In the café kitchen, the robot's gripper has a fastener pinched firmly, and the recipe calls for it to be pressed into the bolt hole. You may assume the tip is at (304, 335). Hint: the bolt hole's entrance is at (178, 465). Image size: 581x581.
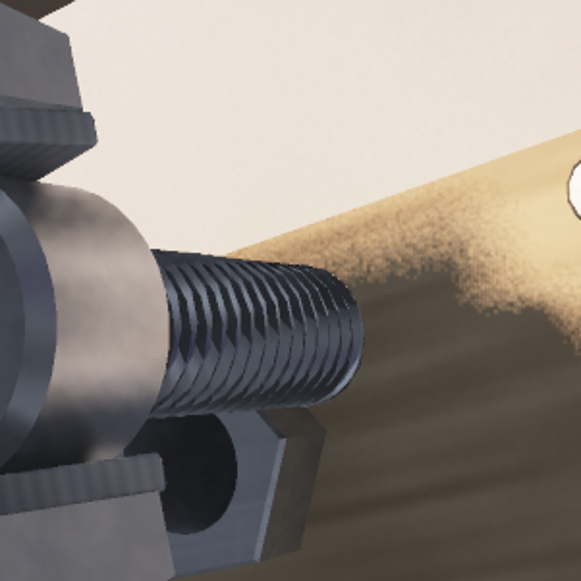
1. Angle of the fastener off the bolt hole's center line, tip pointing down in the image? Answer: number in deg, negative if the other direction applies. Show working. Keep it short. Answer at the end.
Tip at (304, 335)
30 mm back along its center line: (80, 331)
If it were straight, that would be at (82, 348)
The difference has a component of 17.0 px up in the image
At about 15.32 px/mm, that's 17.0 / 15.32 = 1.1 mm
Its back end leans asin(1.1 / 30) = 2° that way, so its tip points down in the image
Answer: 2

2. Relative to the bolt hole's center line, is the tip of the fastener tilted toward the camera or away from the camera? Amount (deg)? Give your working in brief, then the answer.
If it were straight, the fastener would be seen about 29° from end-on
It's seen about 29° from end-on
Its back end leans 29 - 29 = 0°
Answer: 0°

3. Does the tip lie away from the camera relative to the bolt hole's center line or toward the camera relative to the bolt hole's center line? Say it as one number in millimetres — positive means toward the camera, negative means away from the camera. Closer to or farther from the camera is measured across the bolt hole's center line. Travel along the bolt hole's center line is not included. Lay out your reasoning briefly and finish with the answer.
Tip at (304, 335), bolt hole at (178, 465)
Gap along the axis ≈ 1.3 mm
Pushed straight in, it lands at (312, 335)
Its miss has a component of 150.0 px toward the camera
Scale that way ≈ 9.81 px/mm
Offset = 150.0 / 9.81 = 15.3 mm
Answer: 15.3

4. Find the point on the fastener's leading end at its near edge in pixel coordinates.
(366, 325)

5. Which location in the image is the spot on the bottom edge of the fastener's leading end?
(313, 404)

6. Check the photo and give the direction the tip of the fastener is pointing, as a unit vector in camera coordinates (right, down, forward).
[0.58, 0.05, 0.81]

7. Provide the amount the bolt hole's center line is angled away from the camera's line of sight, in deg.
35°

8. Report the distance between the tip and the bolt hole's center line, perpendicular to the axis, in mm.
18.1 mm
